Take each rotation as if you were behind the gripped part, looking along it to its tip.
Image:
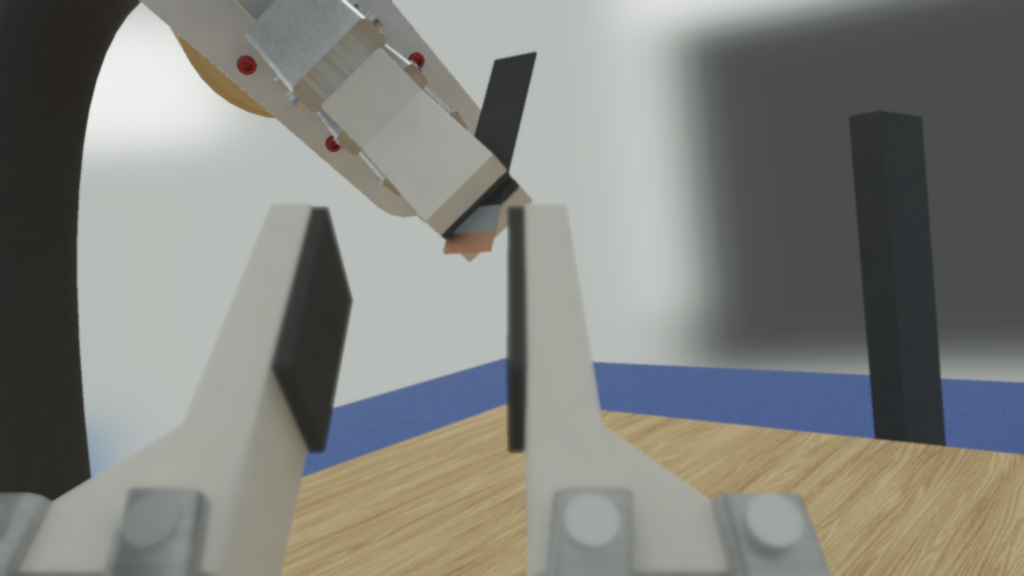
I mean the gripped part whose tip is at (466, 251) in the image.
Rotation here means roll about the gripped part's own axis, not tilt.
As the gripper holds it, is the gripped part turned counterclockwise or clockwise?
counterclockwise
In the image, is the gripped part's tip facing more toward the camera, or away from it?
toward
